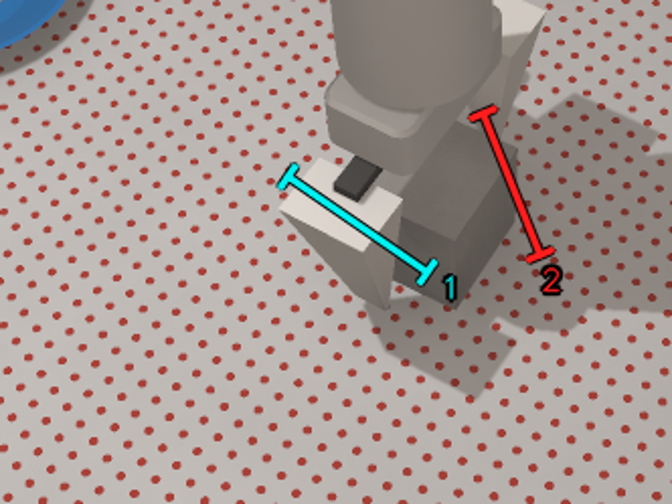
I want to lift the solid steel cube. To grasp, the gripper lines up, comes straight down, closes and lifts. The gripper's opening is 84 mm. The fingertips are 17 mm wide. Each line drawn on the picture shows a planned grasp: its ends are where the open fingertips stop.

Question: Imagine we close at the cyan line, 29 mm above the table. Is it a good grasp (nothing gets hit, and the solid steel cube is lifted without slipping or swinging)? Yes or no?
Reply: No
